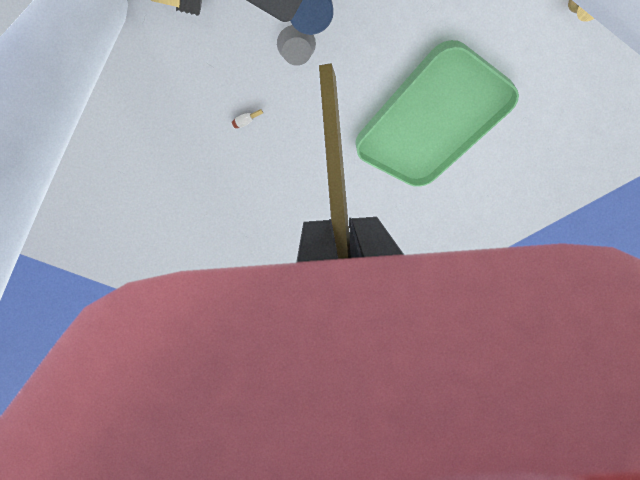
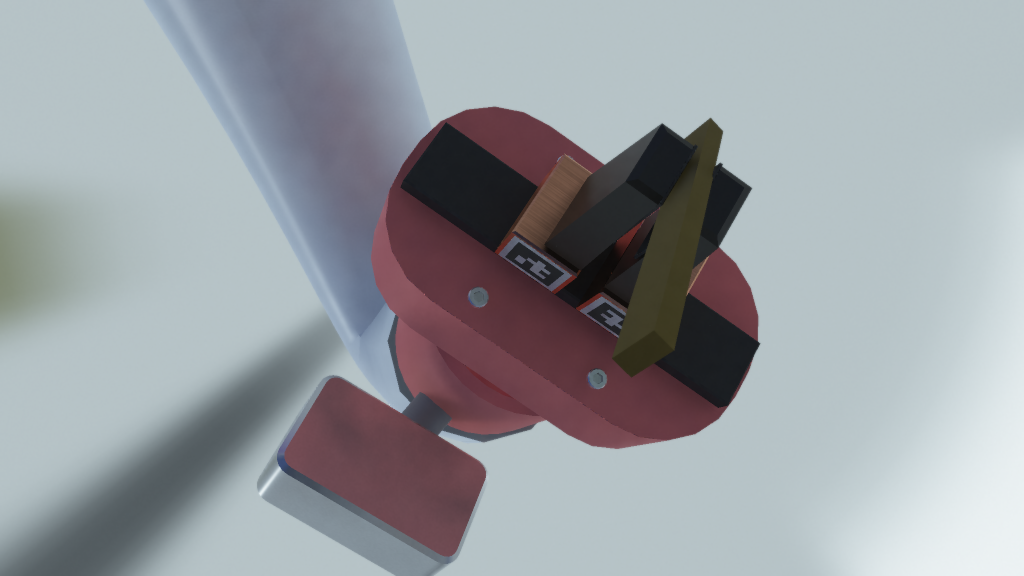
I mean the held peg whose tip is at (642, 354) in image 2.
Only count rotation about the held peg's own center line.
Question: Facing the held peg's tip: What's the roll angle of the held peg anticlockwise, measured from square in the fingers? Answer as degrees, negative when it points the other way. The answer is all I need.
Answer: -11
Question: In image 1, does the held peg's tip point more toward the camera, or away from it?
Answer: away
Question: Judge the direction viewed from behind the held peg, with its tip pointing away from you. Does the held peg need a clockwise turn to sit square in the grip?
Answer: yes
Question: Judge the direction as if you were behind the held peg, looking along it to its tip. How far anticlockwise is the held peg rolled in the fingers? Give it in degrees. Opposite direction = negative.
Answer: 11
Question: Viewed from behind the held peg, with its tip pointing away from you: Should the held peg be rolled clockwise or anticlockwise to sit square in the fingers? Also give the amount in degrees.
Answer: 11° clockwise
